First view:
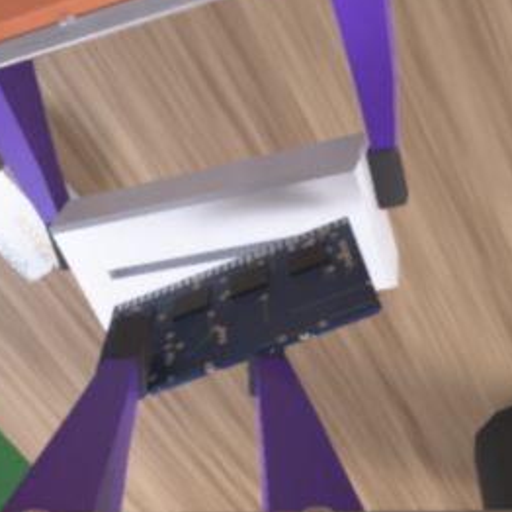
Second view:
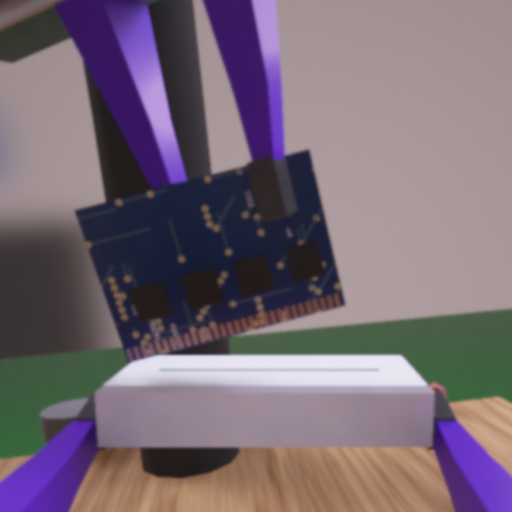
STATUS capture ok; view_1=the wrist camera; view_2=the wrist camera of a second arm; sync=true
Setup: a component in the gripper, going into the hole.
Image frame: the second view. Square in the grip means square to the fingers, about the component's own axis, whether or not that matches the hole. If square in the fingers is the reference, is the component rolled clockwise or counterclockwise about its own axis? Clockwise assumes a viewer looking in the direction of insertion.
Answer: counterclockwise
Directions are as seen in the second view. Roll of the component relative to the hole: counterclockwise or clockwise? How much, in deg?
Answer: counterclockwise, 4°
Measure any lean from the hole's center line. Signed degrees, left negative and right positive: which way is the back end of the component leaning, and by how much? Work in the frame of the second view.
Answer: -15°
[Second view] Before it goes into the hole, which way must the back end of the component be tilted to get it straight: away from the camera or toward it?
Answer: The back end must be tilted 5° away from the camera.
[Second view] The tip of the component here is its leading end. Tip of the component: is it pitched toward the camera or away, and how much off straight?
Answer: Away, 5°
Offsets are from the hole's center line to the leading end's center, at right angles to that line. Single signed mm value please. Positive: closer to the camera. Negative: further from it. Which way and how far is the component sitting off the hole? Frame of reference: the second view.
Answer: 3.3
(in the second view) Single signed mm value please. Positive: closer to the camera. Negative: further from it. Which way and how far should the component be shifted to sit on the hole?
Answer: -3.3
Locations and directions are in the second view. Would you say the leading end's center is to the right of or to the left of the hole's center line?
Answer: left
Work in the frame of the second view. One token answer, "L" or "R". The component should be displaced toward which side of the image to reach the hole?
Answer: R
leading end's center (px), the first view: (228, 264)
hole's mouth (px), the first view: (213, 256)
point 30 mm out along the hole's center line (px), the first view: (184, 333)
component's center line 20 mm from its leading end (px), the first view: (228, 305)
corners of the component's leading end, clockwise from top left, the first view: (117, 303), (343, 216), (345, 222), (120, 309)
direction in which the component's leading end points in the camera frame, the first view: [0.01, -0.40, 0.91]
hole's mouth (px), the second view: (269, 370)
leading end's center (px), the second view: (237, 334)
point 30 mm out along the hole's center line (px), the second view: (268, 264)
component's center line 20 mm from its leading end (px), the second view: (217, 263)
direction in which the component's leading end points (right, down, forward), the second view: [0.24, 0.94, 0.26]
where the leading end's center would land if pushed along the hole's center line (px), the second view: (238, 373)
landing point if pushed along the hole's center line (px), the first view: (237, 238)
